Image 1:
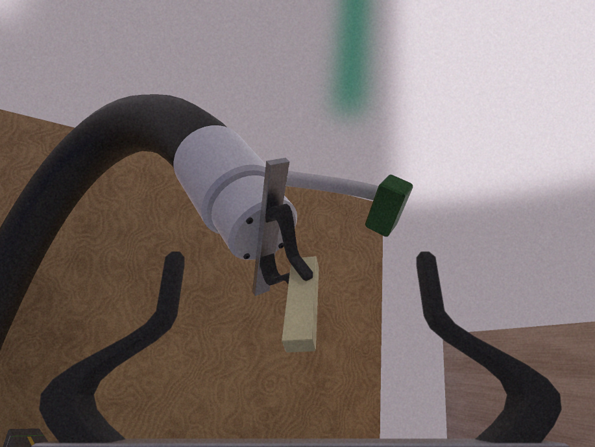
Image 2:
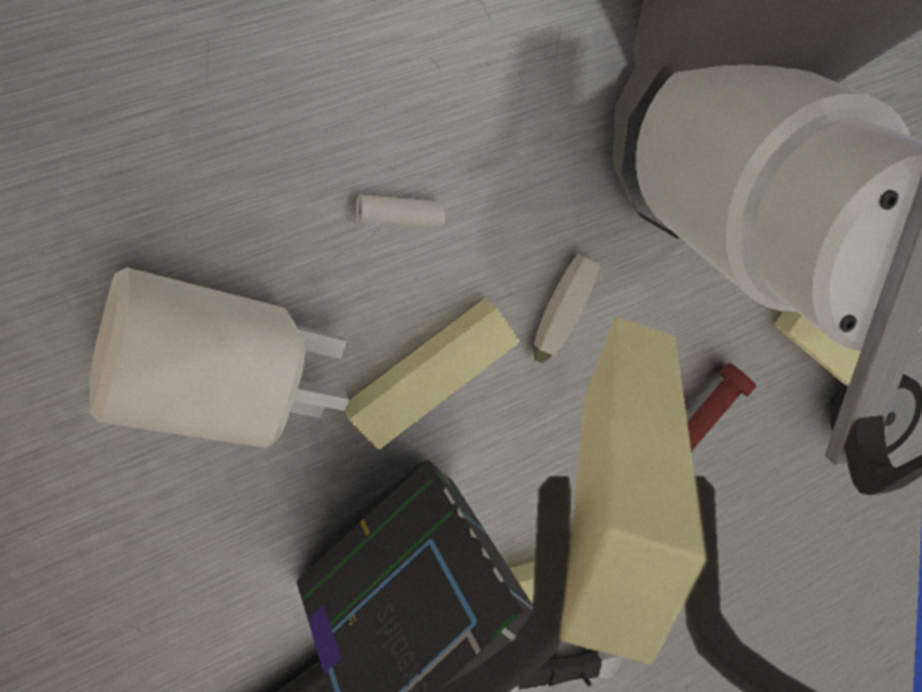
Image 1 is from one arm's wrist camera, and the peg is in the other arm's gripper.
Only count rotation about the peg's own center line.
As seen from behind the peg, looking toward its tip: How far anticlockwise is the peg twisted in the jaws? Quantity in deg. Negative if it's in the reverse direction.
-20

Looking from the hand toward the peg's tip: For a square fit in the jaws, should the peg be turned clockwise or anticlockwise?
Anticlockwise
